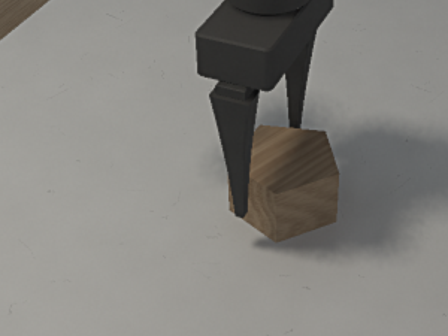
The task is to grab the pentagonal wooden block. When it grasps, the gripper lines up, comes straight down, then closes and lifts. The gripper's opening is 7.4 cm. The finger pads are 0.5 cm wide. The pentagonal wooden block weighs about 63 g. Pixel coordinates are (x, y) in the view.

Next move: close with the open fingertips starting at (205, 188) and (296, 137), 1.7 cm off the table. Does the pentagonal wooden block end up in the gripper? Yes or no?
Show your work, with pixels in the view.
Way in: clear.
The fingers overlap it by 2.0 cm from their tips.
They meet a corner or a slope.
That's too steep for friction to hold.
Answer: No
